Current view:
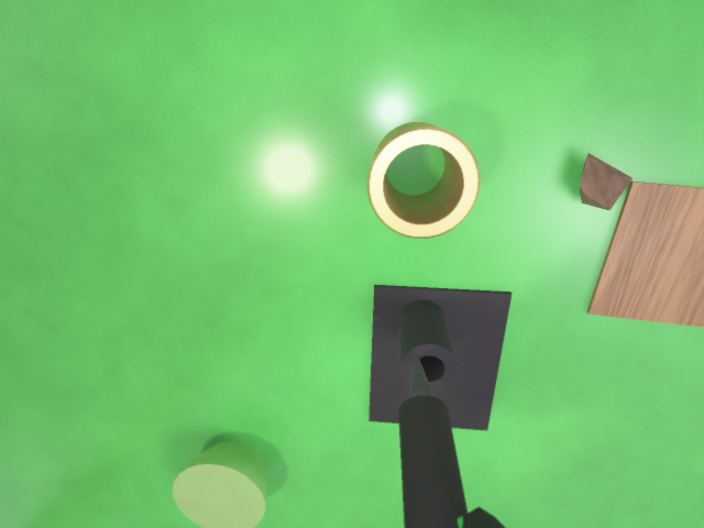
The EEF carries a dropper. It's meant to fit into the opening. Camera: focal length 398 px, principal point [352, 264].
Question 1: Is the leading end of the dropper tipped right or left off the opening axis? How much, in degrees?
left, 0.5°

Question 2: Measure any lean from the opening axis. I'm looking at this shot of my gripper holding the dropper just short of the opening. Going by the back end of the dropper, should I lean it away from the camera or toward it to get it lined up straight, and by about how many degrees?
Toward the camera, 7.3°

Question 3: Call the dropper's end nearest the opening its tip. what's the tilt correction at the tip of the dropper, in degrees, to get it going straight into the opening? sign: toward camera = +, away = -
-7.3°

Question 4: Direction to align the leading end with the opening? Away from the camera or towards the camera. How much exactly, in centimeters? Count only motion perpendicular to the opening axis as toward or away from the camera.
away, 0.69 cm

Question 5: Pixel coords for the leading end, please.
[417, 360]

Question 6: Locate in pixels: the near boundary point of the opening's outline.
[427, 355]

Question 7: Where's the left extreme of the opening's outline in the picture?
[413, 370]

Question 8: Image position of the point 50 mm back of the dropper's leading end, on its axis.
[430, 469]

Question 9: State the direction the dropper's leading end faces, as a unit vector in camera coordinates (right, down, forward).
[0.06, -0.47, 0.88]

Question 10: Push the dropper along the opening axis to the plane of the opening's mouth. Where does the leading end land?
[416, 356]
